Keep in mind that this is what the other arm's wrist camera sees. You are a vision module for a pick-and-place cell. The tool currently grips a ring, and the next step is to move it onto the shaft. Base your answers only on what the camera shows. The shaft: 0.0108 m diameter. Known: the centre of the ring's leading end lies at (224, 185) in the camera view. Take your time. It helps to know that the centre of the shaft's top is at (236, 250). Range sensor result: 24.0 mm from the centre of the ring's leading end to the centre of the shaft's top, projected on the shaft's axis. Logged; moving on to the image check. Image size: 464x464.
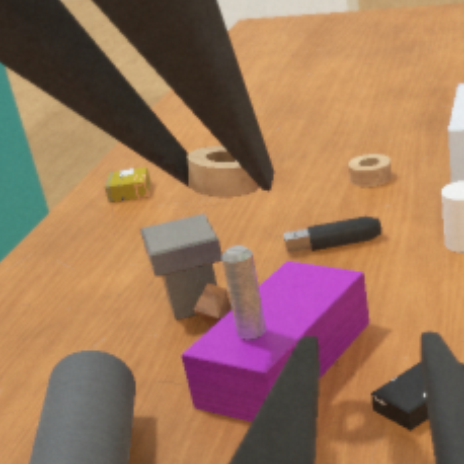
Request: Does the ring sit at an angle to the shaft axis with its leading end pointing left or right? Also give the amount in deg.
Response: 9° left
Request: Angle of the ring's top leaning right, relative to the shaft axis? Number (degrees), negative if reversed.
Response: 9
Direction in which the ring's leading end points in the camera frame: [-0.05, 0.88, 0.47]
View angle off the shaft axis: 65°
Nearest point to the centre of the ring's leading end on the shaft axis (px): (223, 185)
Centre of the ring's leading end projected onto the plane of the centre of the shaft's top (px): (237, 250)
